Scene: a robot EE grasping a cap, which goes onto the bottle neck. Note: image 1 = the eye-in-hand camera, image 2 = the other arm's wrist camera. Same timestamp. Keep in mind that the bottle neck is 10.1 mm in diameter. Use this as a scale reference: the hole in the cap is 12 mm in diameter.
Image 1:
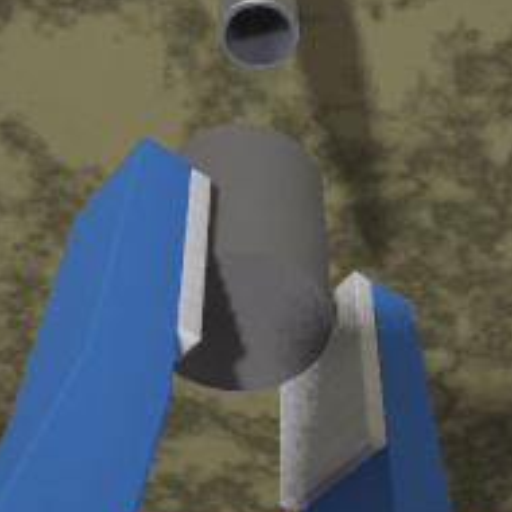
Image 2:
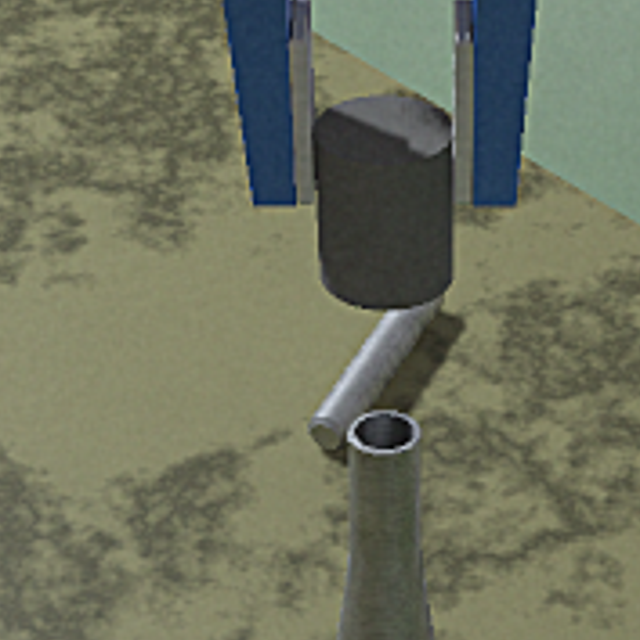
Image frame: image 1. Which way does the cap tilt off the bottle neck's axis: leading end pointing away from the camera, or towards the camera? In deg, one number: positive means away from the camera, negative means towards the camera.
0
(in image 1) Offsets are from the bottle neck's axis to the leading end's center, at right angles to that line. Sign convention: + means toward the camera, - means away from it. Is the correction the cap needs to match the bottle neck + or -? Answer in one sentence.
The correction is +.
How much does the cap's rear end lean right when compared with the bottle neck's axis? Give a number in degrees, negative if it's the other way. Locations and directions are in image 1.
-1
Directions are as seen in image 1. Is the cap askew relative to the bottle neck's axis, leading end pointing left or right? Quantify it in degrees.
1 degree right
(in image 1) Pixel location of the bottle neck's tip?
(258, 35)
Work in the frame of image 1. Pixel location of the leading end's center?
(241, 191)
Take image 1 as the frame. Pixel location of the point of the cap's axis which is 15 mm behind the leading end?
(239, 283)
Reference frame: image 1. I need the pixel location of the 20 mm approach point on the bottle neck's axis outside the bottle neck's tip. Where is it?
(261, 122)
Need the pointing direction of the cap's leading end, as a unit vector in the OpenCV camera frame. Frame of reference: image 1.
[0.05, -0.59, 0.81]
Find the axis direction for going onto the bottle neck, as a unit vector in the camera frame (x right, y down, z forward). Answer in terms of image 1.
[0.03, -0.59, 0.80]
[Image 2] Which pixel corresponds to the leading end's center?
(387, 275)
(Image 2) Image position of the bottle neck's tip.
(384, 431)
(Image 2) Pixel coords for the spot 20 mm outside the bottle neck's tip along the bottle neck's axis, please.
(384, 309)
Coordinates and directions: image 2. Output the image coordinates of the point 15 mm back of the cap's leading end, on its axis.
(384, 172)
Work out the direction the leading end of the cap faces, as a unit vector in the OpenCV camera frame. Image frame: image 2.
[-0.03, 0.76, 0.65]
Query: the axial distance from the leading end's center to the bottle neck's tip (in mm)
27.9
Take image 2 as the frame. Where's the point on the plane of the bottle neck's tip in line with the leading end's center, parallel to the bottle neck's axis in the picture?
(387, 449)
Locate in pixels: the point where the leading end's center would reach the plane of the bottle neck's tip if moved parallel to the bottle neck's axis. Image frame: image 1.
(241, 60)
